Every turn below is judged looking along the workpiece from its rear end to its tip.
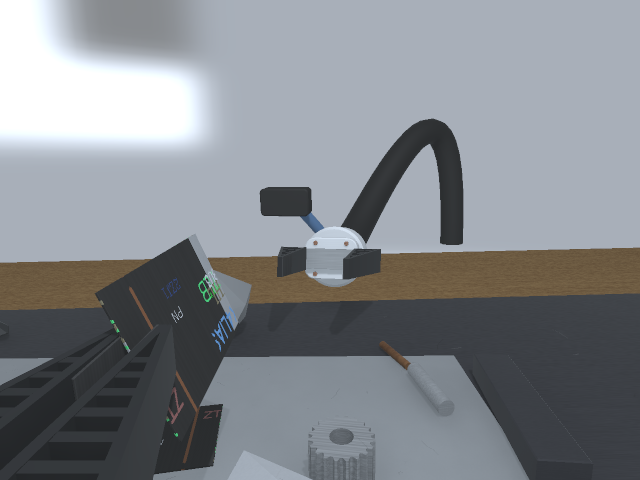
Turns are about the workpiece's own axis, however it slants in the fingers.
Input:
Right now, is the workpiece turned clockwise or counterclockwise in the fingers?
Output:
Counterclockwise
